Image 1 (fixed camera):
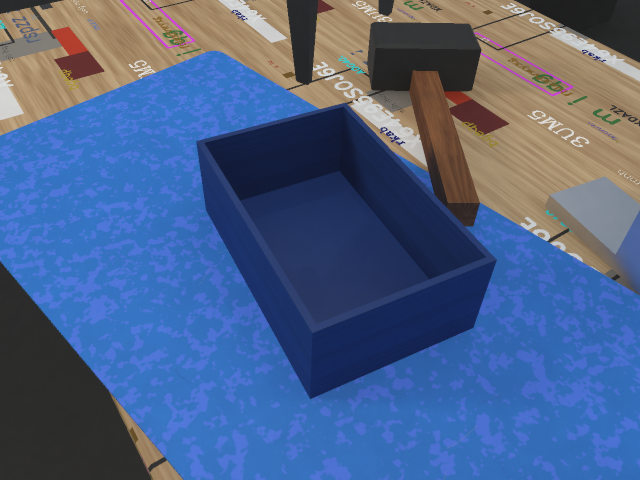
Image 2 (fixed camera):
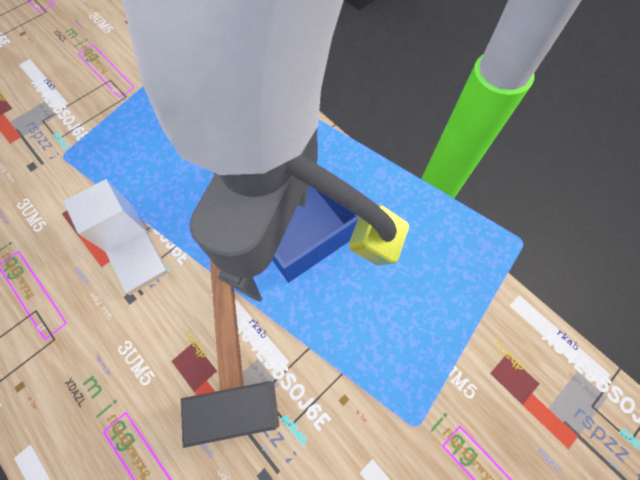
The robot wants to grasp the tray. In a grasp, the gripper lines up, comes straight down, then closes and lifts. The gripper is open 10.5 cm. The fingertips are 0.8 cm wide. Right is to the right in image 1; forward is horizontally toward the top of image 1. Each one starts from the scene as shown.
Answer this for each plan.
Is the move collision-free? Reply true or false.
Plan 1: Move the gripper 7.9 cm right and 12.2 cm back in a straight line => true
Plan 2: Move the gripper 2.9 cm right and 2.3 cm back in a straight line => true
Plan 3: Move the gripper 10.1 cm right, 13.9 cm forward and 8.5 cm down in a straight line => false
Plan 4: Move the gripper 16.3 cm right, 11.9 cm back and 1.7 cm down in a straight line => true
